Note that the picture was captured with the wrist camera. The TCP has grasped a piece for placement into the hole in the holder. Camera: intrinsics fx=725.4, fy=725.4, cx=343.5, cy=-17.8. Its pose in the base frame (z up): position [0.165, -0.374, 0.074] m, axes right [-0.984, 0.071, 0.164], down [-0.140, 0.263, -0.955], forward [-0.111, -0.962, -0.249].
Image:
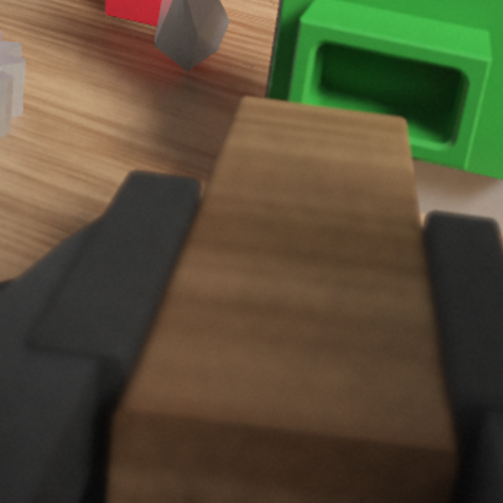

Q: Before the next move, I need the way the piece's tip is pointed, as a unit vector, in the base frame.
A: [-0.09, -1.00, -0.01]

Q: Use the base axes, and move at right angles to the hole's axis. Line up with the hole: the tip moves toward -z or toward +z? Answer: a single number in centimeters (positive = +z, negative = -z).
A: -0.01

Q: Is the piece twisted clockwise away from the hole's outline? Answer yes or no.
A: No

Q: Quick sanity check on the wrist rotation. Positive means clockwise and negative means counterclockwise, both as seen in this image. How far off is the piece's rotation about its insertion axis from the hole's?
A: -1.5°

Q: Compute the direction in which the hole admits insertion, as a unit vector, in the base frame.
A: [-0.23, -0.97, 0.00]

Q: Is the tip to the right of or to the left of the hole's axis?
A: left

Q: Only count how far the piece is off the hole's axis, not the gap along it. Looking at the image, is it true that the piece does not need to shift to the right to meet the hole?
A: No

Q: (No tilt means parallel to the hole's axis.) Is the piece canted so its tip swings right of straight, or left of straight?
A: Left

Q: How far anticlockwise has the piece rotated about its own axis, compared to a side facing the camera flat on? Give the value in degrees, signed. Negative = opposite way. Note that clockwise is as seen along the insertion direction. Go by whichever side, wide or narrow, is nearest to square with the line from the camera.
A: -1.5

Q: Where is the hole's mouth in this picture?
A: (383, 95)

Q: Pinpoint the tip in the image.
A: (318, 144)

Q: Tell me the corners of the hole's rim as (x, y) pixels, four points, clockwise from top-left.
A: (316, 42), (466, 74), (450, 148), (304, 115)

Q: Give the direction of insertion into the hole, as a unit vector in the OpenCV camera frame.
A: [0.16, -0.22, 0.96]

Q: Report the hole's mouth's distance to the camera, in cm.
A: 11.4 cm

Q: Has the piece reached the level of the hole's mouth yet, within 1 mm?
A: no

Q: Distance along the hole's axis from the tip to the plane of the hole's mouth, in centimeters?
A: 2.06 cm

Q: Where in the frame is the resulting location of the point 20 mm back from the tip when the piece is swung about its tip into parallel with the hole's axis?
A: (280, 230)

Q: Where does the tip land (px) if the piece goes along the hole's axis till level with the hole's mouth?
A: (344, 86)
